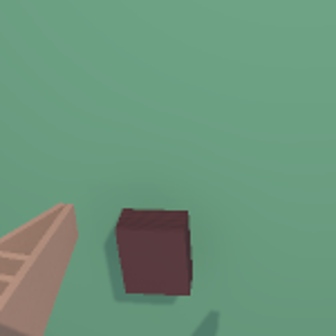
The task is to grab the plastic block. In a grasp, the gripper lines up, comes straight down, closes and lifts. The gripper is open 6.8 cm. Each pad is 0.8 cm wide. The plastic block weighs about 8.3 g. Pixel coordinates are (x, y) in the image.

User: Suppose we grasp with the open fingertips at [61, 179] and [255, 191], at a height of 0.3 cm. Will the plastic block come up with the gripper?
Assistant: No.
